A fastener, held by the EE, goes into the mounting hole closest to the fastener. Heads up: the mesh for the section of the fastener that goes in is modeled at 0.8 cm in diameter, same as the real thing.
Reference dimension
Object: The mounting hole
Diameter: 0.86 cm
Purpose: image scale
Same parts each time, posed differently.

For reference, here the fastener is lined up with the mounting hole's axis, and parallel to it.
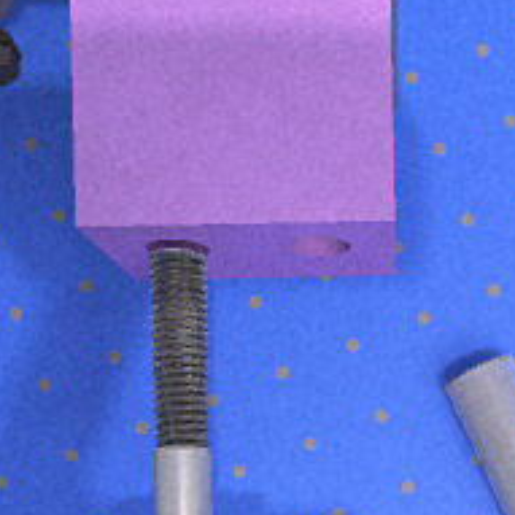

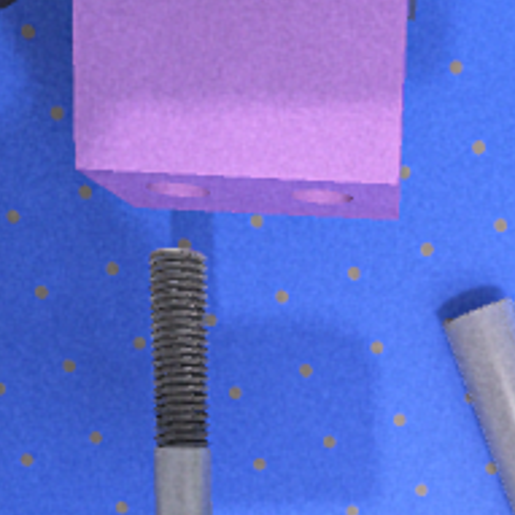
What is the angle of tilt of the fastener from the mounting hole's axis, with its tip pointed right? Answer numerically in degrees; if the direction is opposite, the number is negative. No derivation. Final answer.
-1
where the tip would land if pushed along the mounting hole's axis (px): (178, 189)
